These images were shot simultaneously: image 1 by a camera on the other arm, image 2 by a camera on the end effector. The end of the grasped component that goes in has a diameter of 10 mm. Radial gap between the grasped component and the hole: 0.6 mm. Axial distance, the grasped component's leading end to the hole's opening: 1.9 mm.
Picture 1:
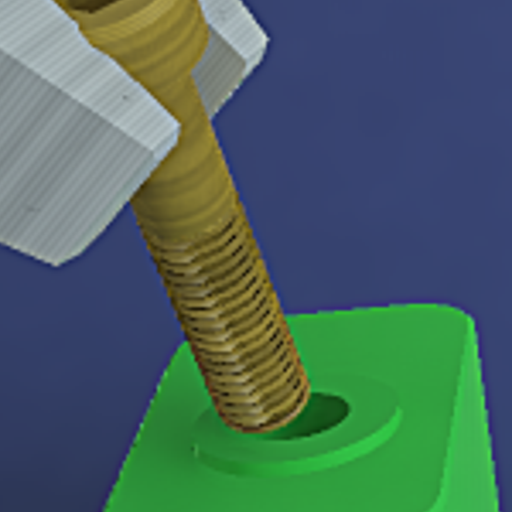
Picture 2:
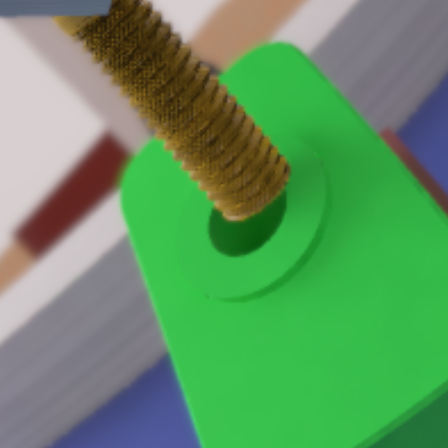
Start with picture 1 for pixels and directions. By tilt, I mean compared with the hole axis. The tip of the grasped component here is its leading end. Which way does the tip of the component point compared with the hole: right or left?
Right

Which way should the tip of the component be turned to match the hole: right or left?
Left

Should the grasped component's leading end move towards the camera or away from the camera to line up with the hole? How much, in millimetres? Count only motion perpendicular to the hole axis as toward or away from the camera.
Towards, 1 mm

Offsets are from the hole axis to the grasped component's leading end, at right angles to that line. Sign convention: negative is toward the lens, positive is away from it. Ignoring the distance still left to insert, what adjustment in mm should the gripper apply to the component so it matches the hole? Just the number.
-1

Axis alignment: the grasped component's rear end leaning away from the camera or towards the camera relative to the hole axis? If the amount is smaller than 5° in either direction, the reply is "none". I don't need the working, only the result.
Towards

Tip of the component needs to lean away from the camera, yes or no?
No
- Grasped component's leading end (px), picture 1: [264, 400]
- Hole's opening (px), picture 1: [296, 416]
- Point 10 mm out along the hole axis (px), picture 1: [281, 329]
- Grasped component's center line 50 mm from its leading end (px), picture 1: [119, 37]
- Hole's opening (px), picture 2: [246, 213]
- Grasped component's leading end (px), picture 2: [258, 192]
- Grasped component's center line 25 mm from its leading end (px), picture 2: [120, 30]
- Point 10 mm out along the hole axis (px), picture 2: [197, 175]
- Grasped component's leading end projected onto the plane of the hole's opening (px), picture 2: [267, 199]
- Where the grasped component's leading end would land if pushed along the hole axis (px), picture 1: [267, 417]
